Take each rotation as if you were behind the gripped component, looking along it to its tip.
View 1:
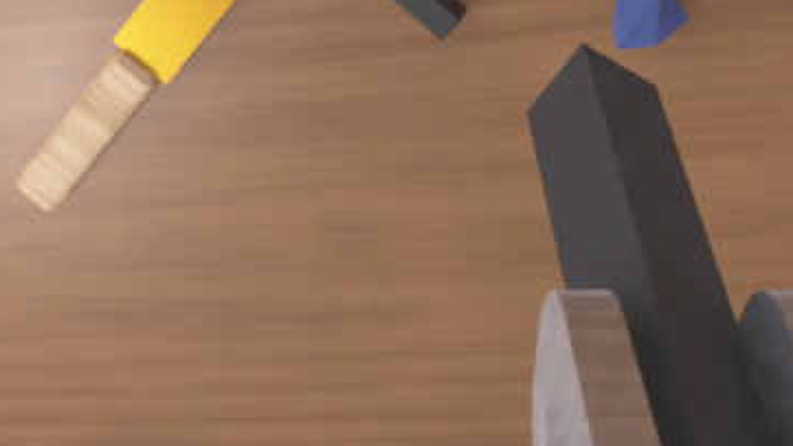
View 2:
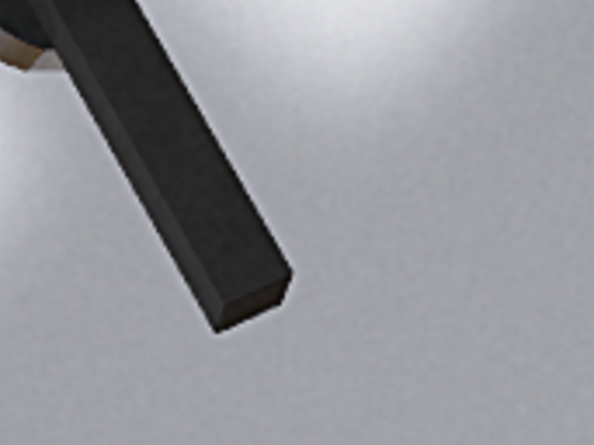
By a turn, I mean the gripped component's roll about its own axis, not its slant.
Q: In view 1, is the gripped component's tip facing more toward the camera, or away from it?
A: Away
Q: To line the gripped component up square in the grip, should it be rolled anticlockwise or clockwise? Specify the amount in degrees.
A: Anticlockwise, 32°
